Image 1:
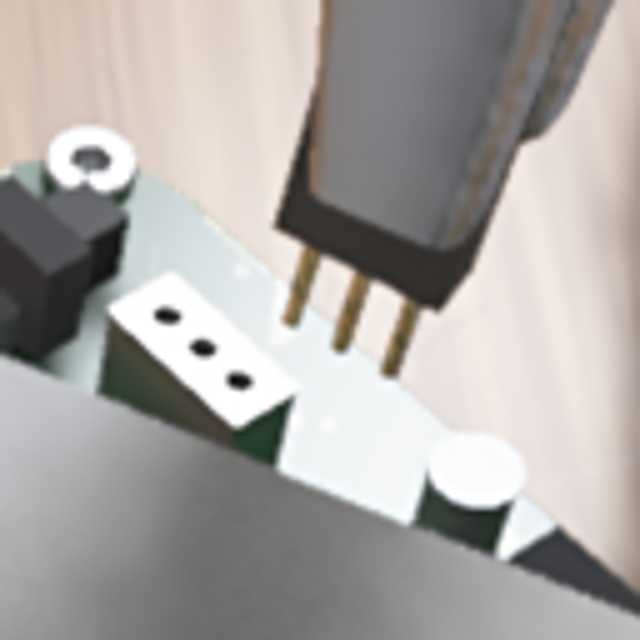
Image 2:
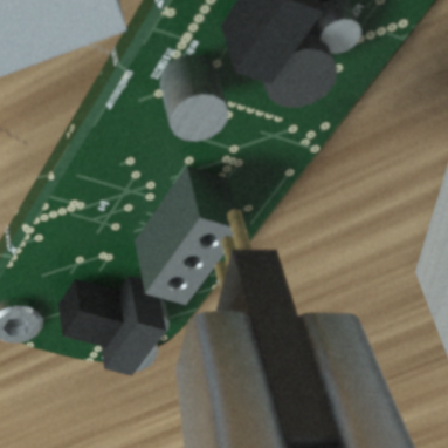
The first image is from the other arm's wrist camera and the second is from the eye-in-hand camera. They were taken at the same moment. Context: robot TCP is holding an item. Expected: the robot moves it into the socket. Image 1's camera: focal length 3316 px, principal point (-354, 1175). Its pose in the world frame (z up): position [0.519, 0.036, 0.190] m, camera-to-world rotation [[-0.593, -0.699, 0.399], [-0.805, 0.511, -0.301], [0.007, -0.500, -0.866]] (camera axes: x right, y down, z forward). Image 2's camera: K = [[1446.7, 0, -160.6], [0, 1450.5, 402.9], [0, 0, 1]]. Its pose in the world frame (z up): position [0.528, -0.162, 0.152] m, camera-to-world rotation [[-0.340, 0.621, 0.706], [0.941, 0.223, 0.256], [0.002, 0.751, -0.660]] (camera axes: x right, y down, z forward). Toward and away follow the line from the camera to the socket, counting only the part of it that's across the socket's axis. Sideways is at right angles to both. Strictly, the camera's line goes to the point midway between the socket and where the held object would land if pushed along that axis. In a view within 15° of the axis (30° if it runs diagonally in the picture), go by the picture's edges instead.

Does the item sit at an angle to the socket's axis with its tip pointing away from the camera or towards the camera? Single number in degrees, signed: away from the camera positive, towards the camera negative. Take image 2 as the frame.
3
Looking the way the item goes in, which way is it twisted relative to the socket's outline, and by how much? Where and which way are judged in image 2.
Counterclockwise, 19°
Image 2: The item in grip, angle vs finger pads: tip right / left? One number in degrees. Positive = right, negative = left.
0
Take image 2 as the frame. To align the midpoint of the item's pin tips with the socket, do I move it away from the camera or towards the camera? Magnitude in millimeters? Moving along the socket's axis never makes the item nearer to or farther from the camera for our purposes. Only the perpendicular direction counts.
8.2 mm away
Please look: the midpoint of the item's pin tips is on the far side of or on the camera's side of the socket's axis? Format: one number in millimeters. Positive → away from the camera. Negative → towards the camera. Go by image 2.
-8.2
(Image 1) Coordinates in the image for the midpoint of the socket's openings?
(203, 348)
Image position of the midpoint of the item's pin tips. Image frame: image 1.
(339, 346)
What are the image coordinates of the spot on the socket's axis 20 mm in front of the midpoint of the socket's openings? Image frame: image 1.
(254, 107)
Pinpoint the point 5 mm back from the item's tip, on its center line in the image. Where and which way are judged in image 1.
(359, 289)
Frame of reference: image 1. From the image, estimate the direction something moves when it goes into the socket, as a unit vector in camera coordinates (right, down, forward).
[-0.01, 0.50, 0.87]
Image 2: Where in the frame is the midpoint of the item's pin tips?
(227, 240)
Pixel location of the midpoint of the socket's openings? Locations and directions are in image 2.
(192, 262)
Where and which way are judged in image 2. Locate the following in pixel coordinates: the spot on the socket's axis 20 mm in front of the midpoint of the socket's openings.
(223, 394)
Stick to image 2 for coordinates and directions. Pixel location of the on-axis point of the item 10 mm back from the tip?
(245, 303)
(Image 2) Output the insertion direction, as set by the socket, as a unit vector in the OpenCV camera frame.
[0.00, -0.75, 0.66]
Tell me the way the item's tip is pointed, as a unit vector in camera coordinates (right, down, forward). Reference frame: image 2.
[0.00, -0.72, 0.70]
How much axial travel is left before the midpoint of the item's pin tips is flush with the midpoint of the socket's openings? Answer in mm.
6.3 mm
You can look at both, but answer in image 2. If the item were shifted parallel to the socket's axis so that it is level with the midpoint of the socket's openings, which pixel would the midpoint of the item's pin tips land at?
(217, 201)
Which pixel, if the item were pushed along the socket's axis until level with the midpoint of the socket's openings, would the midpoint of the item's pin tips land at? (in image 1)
(321, 417)
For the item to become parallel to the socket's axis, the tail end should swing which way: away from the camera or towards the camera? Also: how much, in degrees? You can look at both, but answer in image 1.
1° away
